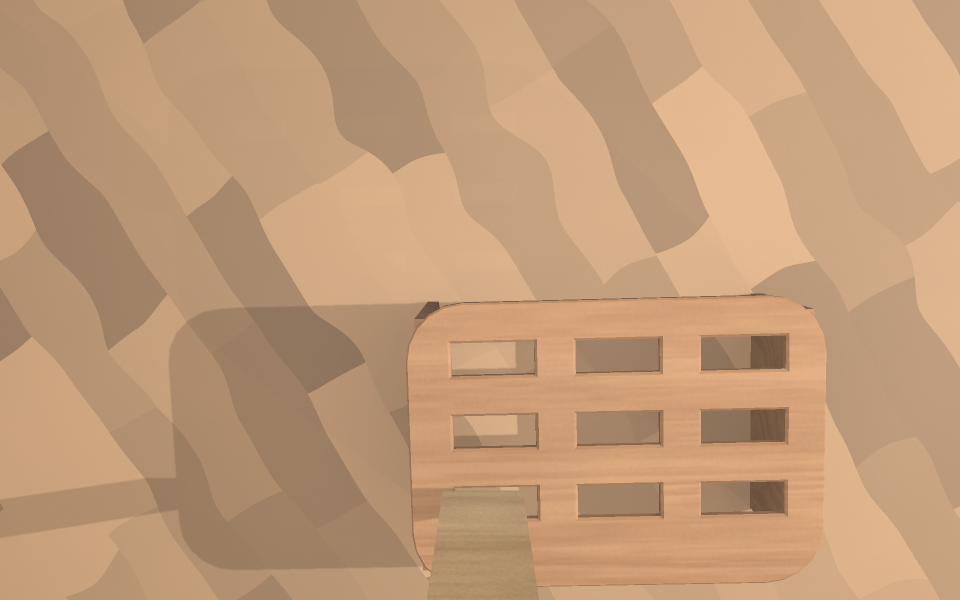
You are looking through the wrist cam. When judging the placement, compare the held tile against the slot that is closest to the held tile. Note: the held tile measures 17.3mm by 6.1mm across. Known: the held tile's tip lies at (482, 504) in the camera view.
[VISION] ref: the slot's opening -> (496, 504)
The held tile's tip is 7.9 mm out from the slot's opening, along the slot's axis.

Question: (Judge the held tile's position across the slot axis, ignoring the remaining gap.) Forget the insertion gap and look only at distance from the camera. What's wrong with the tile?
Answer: Too close to the camera.

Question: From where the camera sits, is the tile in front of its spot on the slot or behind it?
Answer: in front

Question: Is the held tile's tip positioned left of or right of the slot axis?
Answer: Left

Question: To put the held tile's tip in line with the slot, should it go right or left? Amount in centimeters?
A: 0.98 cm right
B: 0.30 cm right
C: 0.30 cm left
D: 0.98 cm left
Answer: B

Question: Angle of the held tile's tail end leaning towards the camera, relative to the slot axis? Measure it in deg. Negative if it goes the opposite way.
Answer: 0

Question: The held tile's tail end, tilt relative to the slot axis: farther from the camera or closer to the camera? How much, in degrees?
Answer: 0°

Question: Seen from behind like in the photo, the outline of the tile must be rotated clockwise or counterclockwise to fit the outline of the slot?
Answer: counterclockwise

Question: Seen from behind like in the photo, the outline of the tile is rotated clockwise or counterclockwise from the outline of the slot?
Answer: clockwise

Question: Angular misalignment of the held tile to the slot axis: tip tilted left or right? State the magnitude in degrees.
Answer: 1° left

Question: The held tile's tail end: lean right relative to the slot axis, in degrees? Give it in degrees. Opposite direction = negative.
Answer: 1
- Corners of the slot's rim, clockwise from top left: (454, 488), (537, 487), (538, 519), (455, 520)
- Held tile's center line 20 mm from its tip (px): (482, 540)
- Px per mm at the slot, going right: 4.4
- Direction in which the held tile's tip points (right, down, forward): [0.00, -0.10, 1.00]
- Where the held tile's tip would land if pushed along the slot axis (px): (483, 491)
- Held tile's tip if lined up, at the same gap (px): (496, 516)
